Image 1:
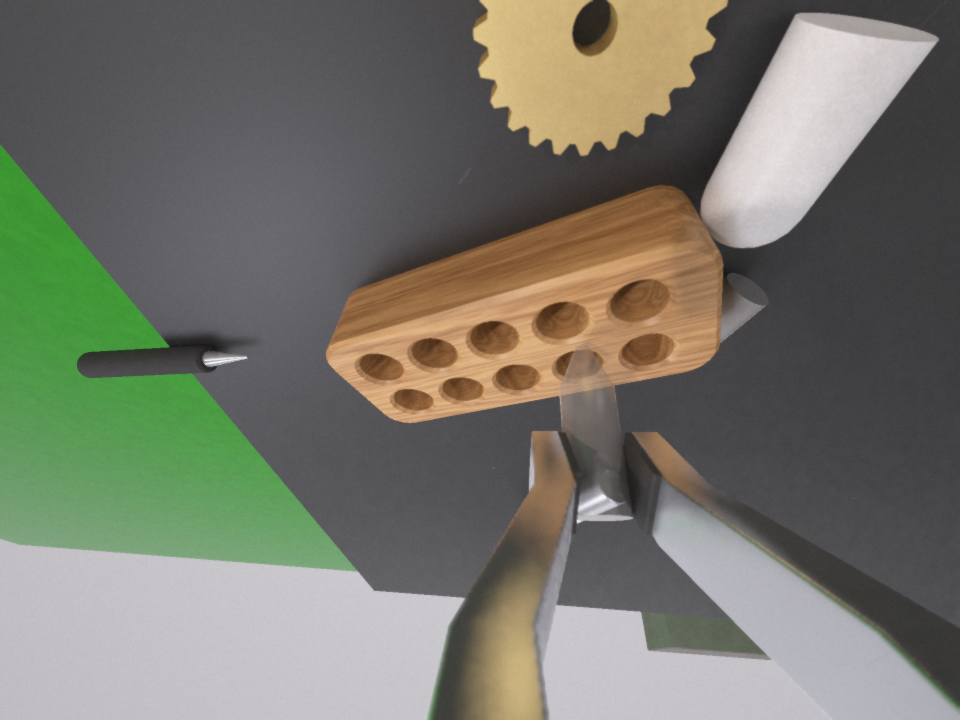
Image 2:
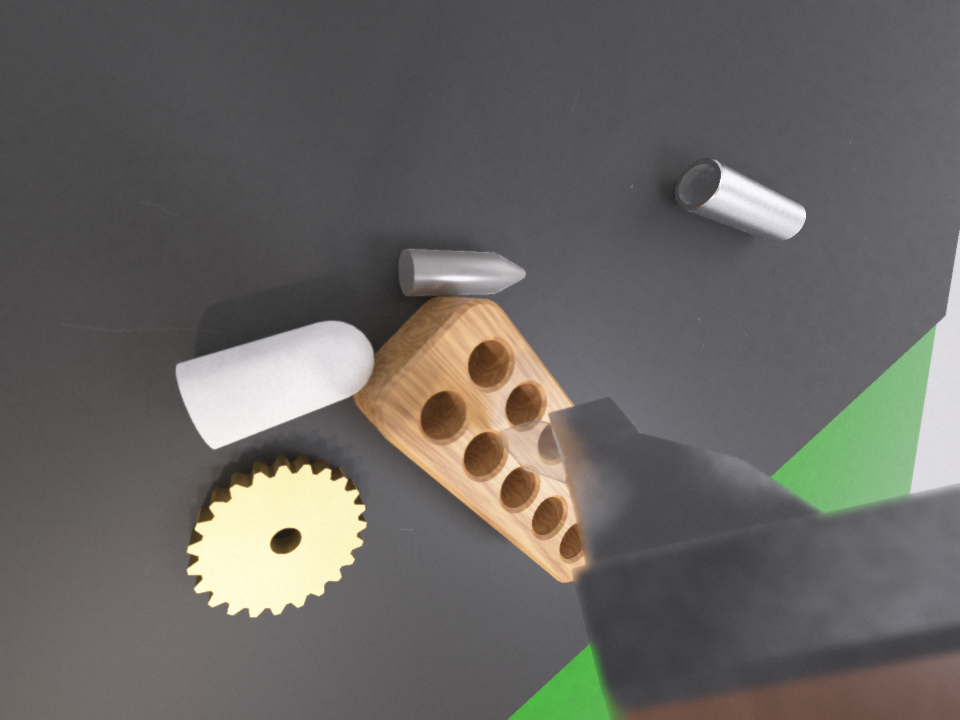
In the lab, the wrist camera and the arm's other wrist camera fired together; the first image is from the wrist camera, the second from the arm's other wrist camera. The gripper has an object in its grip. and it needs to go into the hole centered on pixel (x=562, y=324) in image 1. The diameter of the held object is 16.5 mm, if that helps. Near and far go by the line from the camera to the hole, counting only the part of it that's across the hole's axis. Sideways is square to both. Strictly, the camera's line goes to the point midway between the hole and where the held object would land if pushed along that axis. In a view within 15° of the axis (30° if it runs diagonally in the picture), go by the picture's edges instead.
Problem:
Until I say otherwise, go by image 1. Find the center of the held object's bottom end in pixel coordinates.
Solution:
(582, 347)

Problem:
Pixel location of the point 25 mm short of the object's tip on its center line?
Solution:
(589, 421)

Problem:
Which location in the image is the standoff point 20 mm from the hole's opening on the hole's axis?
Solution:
(568, 374)

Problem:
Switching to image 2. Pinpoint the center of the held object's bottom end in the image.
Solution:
(501, 435)

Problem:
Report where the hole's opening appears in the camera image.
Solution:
(486, 455)

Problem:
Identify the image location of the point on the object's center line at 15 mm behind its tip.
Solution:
(533, 445)

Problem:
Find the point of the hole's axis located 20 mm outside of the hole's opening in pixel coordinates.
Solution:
(519, 479)

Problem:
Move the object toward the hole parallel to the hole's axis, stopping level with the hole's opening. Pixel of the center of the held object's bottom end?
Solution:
(494, 431)

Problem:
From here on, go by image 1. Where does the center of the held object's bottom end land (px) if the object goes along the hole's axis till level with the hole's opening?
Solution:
(580, 338)

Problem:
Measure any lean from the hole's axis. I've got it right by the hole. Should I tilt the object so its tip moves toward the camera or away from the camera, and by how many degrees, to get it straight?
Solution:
Tip away from the camera, 12°

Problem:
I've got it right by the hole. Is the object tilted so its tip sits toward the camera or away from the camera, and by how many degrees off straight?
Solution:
Tip toward the camera, 12°

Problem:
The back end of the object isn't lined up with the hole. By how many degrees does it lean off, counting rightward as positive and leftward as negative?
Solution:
-2°

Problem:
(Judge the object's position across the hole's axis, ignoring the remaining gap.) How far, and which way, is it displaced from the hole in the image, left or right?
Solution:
5 mm right

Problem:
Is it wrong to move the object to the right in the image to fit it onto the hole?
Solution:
Yes

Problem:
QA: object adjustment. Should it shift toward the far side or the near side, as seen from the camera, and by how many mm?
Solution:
Near side, 8 mm
